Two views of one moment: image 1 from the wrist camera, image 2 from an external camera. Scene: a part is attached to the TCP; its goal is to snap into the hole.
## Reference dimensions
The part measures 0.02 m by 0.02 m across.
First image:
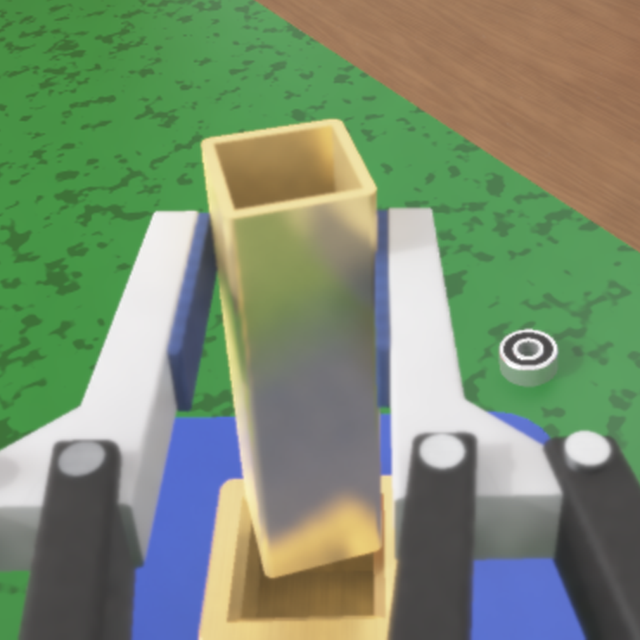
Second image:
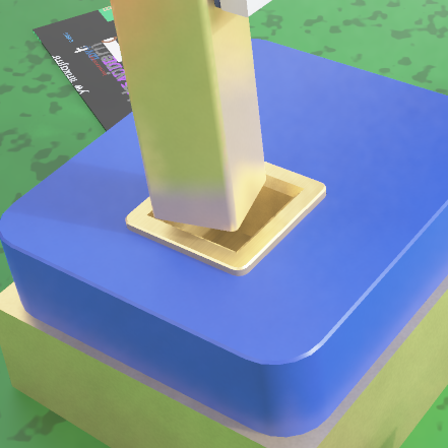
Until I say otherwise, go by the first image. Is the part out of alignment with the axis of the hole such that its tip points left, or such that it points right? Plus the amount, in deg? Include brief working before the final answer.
Tip at (312, 516)
50 mm back along its center line: (295, 291)
If it were straight, that would be at (295, 291)
The difference has a component of 0.0 px right
At about 6.94 px/mm, that's 0.0 / 6.94 = 0.0 mm
Its tail end leans asin(0.0 / 50) = 0° that way
So: 0°
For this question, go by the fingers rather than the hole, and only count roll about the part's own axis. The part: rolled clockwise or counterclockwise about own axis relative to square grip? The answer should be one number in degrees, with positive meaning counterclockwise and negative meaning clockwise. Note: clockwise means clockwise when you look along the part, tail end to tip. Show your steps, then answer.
Across its tip, its midline runs from (254, 531) to (368, 502)
Square in the fingers, that would run from (253, 518) to (370, 515)
So it's rolled about 16° counterclockwise
So: 16
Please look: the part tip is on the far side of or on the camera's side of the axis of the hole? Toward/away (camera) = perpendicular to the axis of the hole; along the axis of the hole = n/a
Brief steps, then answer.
The first image: tip at (312, 516), hole at (310, 553)
The second image: tip at (210, 196), hole at (225, 201)
Let g be the gap along the axis, d the offset away from the first image's camera, and s the offset to the right in the first image
s ≈ 0.9 mm
In the first image it looks 6.0 mm out along the axis: 0.61 g + 0.8 d = 6.0
In the second image it looks 1.6 mm out along the axis: 0.78 g - 0.5 d + 0.37 s = 1.6
Solving: g = 4.3 mm, d = 4.2 mm
So: far side
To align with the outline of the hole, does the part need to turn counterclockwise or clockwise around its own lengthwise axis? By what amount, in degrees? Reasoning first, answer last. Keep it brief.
Across its tip, its midline runs from (254, 531) to (368, 502)
Matched to the hole, that would run from (253, 518) to (370, 515)
So it's rolled about 16° counterclockwise
So: 16° clockwise
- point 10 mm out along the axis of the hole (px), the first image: (306, 515)
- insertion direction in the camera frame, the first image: [0.00, 0.82, 0.57]
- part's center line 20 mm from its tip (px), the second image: (199, 122)
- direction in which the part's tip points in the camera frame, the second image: [0.08, 0.73, 0.68]
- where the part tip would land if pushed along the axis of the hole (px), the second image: (213, 211)
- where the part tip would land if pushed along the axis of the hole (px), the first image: (313, 533)
